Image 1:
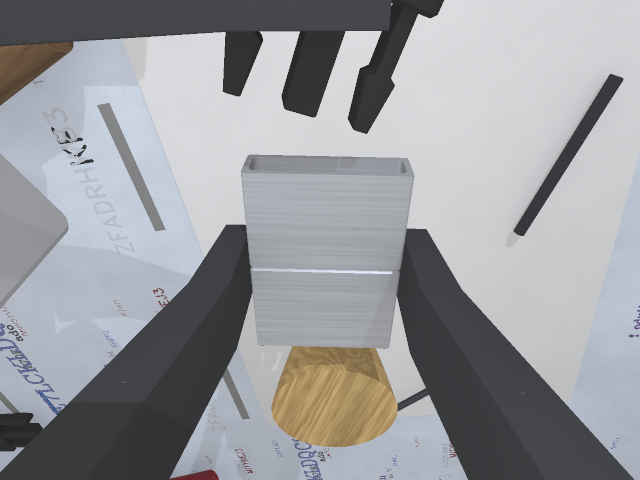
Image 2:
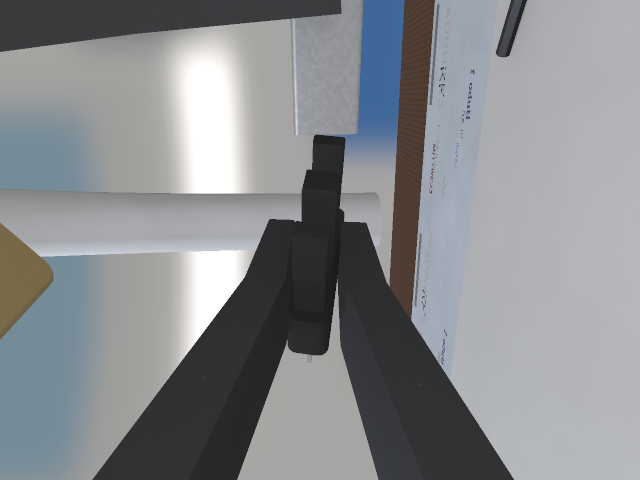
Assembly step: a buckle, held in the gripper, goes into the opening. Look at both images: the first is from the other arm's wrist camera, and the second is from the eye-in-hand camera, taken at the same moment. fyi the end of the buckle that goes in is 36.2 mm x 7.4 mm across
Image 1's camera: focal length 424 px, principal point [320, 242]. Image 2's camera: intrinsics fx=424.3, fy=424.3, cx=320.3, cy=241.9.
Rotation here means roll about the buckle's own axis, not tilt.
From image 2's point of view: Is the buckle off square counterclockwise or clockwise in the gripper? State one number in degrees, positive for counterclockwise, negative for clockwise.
-6
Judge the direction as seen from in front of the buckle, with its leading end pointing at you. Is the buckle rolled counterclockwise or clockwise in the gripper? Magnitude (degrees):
Clockwise, 6 deg
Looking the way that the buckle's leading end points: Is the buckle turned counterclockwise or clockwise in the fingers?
Counterclockwise
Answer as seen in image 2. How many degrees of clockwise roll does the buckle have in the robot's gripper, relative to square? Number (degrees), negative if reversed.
6
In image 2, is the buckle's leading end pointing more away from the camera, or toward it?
Toward
